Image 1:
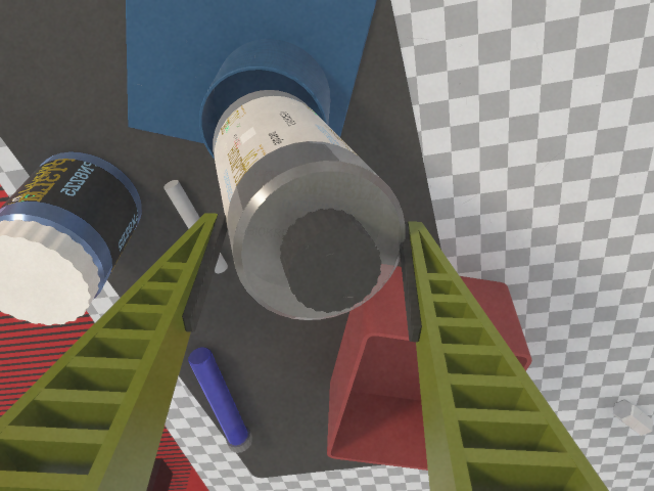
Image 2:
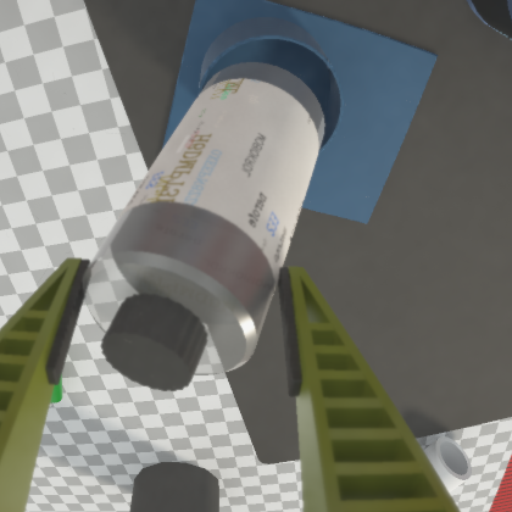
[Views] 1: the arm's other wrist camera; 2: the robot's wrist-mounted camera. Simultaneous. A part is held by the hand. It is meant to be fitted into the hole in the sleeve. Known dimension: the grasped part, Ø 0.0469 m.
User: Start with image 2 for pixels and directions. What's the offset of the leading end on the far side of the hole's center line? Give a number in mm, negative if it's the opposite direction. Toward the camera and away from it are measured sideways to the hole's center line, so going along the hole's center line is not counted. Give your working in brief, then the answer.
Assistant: Image 2: leading end at (262, 116), hole at (270, 106)
Image 1: leading end at (268, 145), hole at (263, 130)
Let g be the gap along the axis, d the offset away from image 2's camera, and s the offset to the right in image 2
s ≈ -3.9 mm
In image 2 it looks 3.1 mm out along the axis: 0.35 g + 0.94 d + 0.02 s = 3.1
In image 1 it looks 5.2 mm out along the axis: 0.47 g - 0.75 d + 0.46 s = 5.2
Solving: g = 12.7 mm, d = -1.4 mm
=> -1.4
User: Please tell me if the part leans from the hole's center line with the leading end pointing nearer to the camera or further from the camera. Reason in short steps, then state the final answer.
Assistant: Leading end at (262, 116)
50 mm back along its center line: (221, 202)
If it were straight, that would be at (271, 179)
The difference has a component of 19.6 px further from the camera
At about 2.97 px/mm, that's 19.6 / 2.97 = 6.6 mm
Its rear end leans asin(6.6 / 50) = 8° that way, so its leading end points nearer to the camera
=> nearer
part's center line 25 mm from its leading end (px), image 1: (278, 163)
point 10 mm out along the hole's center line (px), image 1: (260, 141)
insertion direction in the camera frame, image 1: [0.04, -0.63, 0.78]
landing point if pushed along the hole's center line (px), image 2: (260, 105)
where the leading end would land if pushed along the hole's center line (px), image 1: (272, 131)
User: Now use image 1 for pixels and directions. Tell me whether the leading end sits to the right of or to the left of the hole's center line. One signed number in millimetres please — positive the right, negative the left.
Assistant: 4.1
